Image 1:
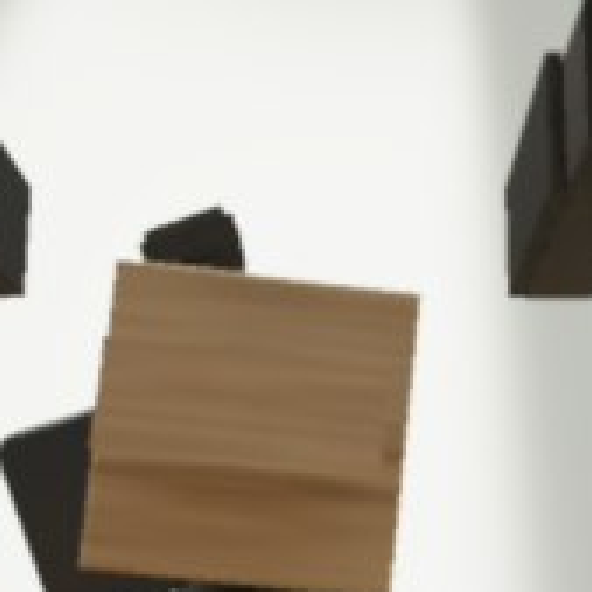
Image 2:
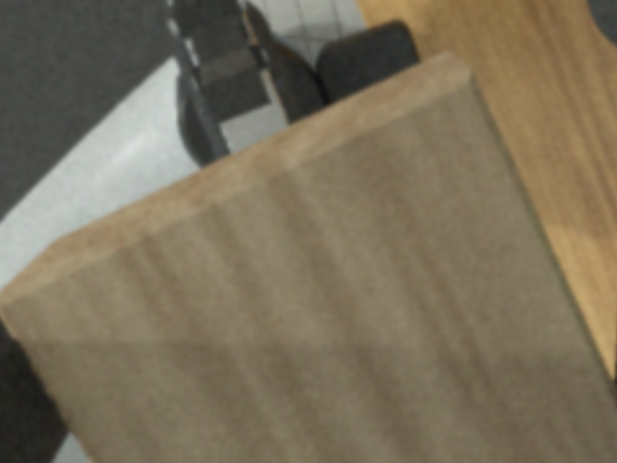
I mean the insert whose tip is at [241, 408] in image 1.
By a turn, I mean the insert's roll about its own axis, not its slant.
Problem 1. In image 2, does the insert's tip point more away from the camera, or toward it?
Away
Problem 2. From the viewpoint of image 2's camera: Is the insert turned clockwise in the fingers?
No
